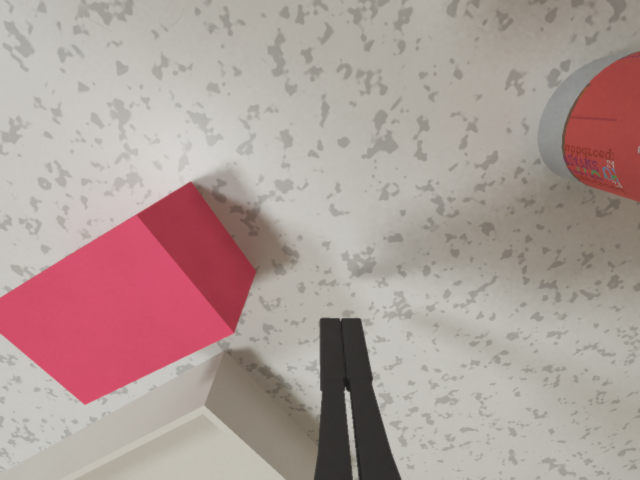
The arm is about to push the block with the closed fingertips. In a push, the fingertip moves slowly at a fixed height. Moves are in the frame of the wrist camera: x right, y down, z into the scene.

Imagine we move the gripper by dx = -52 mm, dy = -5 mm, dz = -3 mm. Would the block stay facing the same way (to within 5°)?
Yes

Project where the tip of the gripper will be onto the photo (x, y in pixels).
(210, 312)

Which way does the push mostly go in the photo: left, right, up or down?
left

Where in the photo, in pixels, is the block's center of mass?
(140, 288)

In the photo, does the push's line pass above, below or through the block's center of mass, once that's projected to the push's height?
Through it
